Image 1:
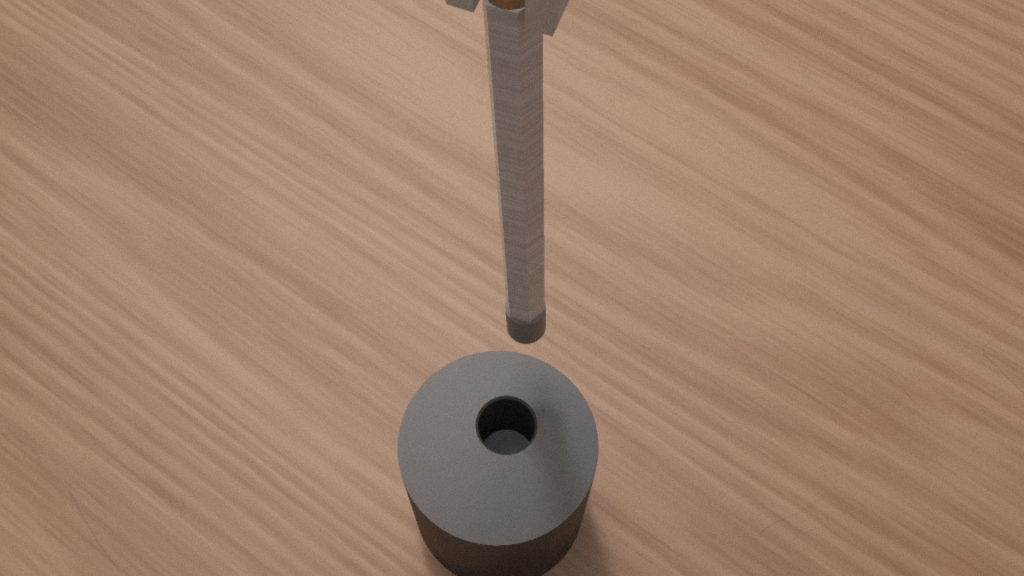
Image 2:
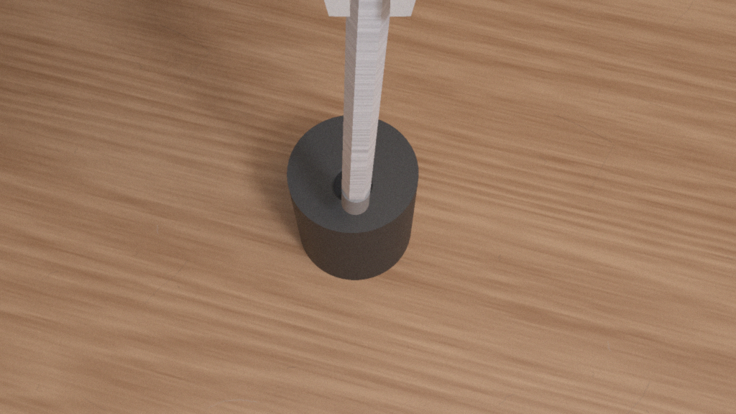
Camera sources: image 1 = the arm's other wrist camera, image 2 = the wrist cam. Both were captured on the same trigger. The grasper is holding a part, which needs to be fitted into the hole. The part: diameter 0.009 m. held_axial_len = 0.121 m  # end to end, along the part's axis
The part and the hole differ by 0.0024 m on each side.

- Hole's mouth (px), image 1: (506, 424)
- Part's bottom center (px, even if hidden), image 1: (526, 328)
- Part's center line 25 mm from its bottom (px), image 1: (524, 276)
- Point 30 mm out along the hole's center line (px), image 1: (506, 380)
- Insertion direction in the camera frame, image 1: [-0.01, 0.45, 0.90]
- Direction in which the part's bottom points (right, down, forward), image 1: [0.03, 0.47, 0.88]
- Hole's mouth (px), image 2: (352, 184)
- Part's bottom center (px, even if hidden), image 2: (355, 203)
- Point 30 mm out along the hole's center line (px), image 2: (350, 144)
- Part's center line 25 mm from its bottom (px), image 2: (357, 170)
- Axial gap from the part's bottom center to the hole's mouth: 21.1 mm
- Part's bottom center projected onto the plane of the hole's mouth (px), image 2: (356, 227)
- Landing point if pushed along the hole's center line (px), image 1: (524, 362)

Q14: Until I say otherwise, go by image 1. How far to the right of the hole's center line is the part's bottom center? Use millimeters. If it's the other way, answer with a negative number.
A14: 4.2

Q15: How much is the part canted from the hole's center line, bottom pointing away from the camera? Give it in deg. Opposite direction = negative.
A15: -2

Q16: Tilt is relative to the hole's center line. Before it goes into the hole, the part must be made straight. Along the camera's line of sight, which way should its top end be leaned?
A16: Toward the camera

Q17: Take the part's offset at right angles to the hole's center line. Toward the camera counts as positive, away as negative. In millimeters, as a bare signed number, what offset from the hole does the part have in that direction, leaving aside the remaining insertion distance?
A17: -16.4

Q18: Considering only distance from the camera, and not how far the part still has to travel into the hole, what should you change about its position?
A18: Move it closer to the camera

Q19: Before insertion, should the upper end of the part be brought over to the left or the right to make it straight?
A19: right

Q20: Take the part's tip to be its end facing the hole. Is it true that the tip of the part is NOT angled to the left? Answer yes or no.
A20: yes

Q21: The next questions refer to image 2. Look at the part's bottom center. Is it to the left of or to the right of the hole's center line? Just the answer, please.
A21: Right

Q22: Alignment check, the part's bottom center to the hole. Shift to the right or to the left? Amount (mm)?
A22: 0.7 mm left
